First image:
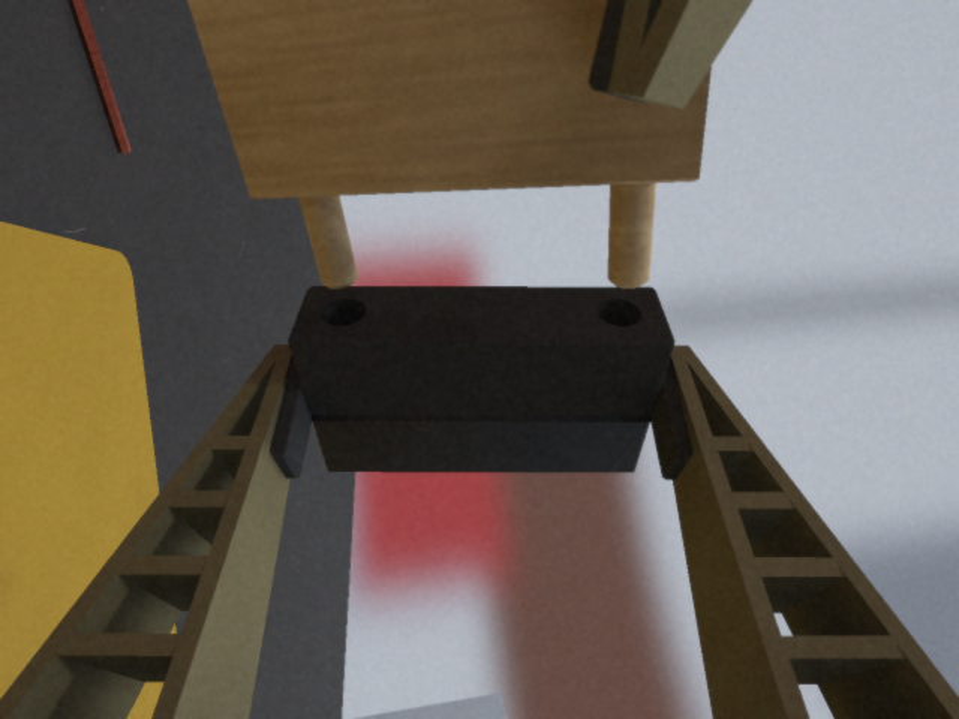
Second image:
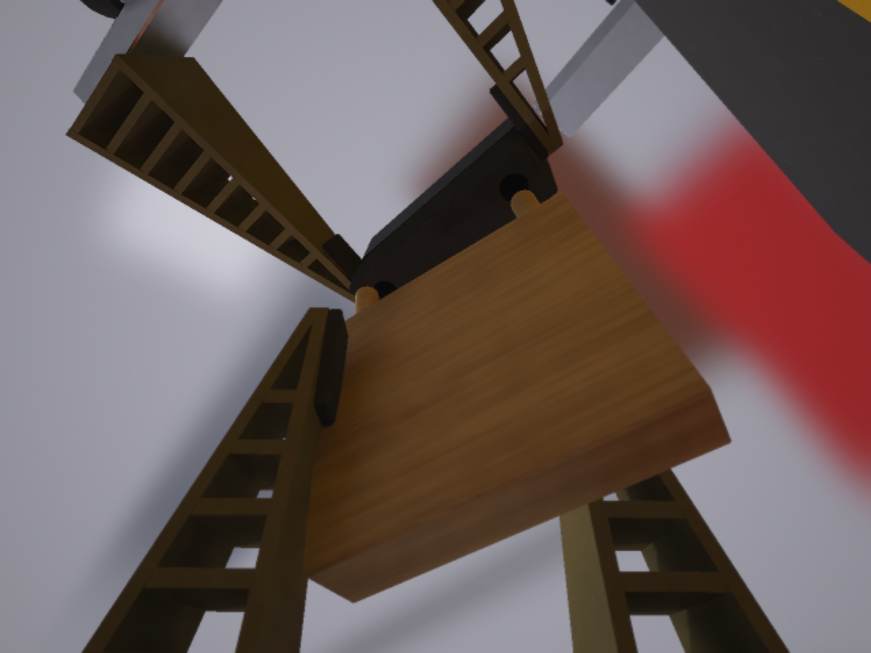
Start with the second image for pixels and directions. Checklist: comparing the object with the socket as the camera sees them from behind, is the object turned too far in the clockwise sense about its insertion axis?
Yes
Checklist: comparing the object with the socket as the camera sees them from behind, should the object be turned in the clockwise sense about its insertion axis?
No
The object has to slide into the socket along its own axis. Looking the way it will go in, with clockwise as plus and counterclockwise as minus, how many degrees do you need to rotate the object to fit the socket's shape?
-10.7°
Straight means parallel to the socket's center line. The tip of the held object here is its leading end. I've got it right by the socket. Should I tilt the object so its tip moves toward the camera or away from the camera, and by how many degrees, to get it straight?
Tip away from the camera, 2.1°
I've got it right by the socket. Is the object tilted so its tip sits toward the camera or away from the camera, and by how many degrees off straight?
Tip toward the camera, 2.1°
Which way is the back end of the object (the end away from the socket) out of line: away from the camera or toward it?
Away from the camera
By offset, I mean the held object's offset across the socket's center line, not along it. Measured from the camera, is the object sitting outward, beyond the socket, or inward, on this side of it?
Inward
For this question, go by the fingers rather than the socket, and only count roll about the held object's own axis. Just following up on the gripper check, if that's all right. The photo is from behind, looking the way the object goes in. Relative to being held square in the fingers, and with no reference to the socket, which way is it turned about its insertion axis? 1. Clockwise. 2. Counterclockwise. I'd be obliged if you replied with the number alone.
2
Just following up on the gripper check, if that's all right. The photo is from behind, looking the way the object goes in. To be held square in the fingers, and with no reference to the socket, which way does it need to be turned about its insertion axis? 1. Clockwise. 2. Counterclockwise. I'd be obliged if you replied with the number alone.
1
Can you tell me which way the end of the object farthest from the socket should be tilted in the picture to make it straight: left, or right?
Left
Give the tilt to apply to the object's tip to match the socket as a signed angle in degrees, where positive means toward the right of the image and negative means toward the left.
+11.6°
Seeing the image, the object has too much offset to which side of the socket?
The left
